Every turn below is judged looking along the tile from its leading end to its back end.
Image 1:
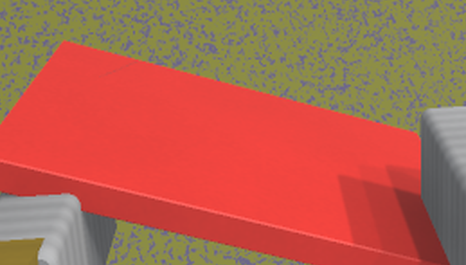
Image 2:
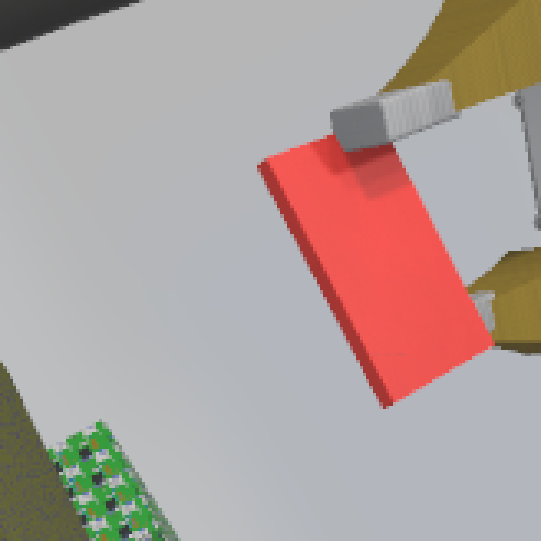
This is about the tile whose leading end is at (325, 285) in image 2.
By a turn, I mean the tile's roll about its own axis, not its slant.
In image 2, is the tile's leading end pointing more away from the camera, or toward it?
Toward
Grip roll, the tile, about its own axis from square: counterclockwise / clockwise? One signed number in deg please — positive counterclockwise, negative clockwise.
19
